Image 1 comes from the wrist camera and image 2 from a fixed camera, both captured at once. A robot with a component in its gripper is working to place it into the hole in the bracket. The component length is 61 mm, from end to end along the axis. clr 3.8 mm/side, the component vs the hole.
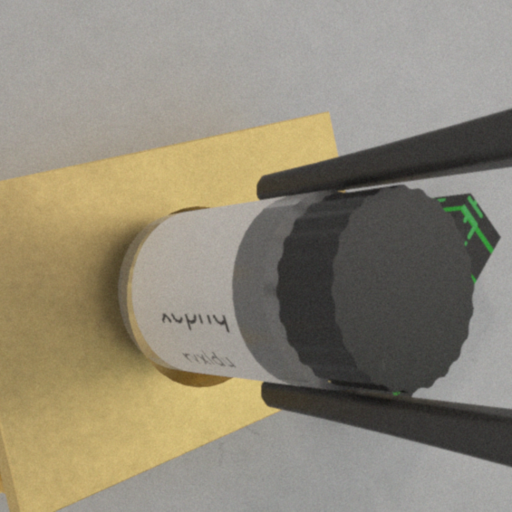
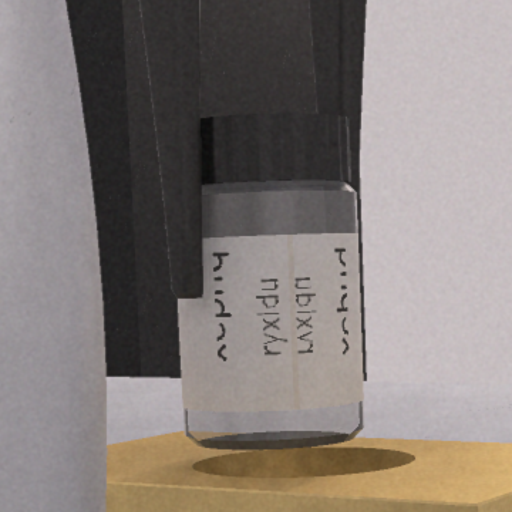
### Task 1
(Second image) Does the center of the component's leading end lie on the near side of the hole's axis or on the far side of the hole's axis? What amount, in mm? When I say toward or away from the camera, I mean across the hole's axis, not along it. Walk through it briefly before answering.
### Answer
The second image: leading end at (275, 440), hole at (303, 461)
The first image: leading end at (179, 291), hole at (203, 296)
Let g be the gap along the axis, d the offset away from the second image's camera, and s the offset to the right in the second image
s ≈ -5.4 mm
In the second image it looks 4.4 mm out along the axis: 0.99 g + 0.13 d = 4.4
In the first image it looks -5.3 mm out along the axis: 0.62 g - 0.59 d + 0.52 s = -5.3
Solving: g = 3.4 mm, d = 7.8 mm
So: 7.8 mm to the far side
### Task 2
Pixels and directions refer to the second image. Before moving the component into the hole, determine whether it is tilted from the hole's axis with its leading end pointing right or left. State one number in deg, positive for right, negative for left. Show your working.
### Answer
Leading end at (275, 440)
50 mm back along its center line: (264, 182)
If it were straight, that would be at (264, 182)
The difference has a component of 0.6 px left
At about 5.19 px/mm, that's 0.6 / 5.19 = 0.1 mm
Its back end leans asin(0.1 / 50) = 0° that way
So: 0
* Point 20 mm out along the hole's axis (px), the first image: (261, 296)
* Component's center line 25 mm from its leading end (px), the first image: (253, 290)
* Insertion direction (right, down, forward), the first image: [-0.48, 0.05, 0.88]
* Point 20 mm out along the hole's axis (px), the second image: (299, 357)
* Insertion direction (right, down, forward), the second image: [0.04, 0.99, 0.12]
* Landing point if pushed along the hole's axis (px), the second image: (275, 457)
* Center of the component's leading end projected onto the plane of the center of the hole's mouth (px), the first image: (170, 291)
